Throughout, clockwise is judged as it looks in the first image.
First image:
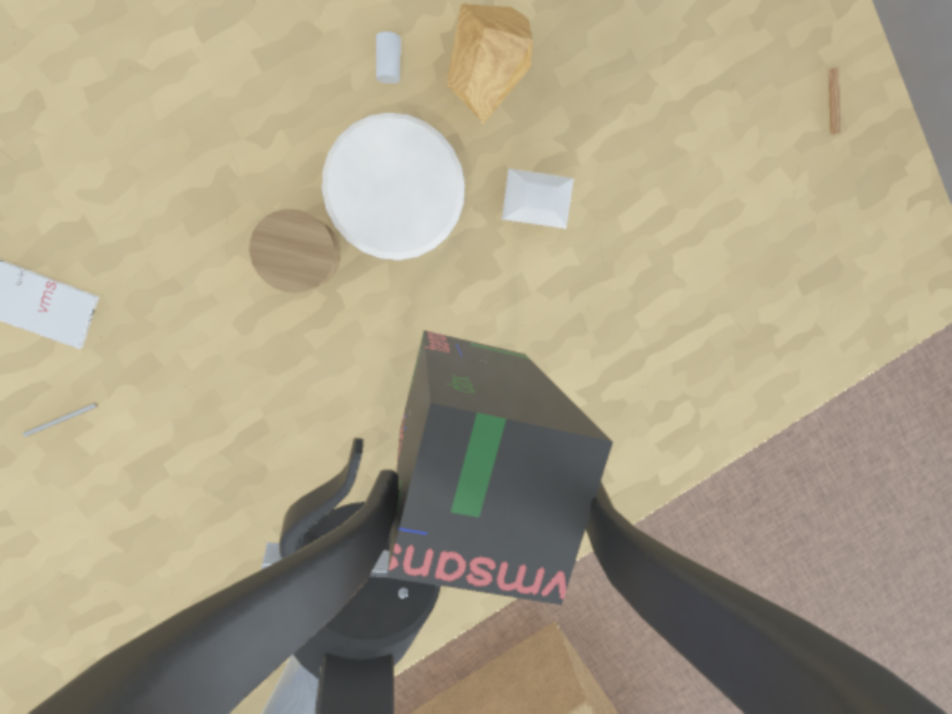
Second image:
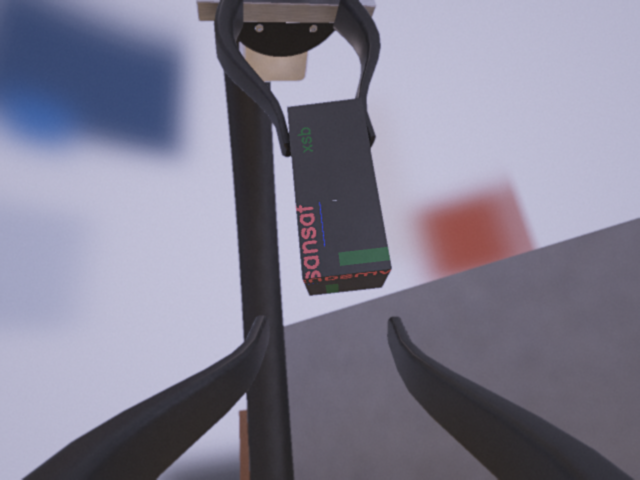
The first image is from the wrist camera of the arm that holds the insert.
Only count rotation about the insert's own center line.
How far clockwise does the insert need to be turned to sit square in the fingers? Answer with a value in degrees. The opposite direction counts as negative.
-15
